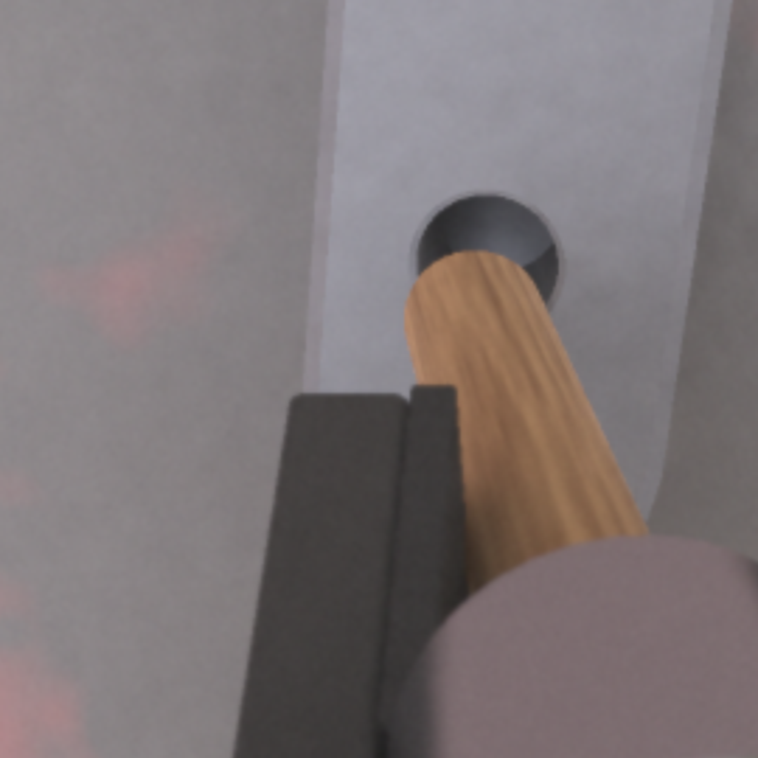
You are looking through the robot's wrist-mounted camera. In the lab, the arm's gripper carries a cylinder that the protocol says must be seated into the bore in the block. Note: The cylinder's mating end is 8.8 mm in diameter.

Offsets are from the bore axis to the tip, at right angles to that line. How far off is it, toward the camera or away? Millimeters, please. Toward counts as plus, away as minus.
+1.8 mm

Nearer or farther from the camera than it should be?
nearer

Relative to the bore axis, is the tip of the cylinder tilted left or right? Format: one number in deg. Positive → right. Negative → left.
-10

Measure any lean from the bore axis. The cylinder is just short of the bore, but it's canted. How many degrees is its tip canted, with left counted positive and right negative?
+10°
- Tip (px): (473, 318)
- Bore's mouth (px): (486, 267)
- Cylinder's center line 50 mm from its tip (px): (608, 701)
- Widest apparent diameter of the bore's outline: 143 px
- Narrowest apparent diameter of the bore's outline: 137 px
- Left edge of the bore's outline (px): (416, 252)
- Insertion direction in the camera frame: [0.02, -0.43, 0.90]
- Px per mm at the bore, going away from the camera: 13.6
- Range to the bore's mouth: 14.5 cm
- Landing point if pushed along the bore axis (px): (488, 242)
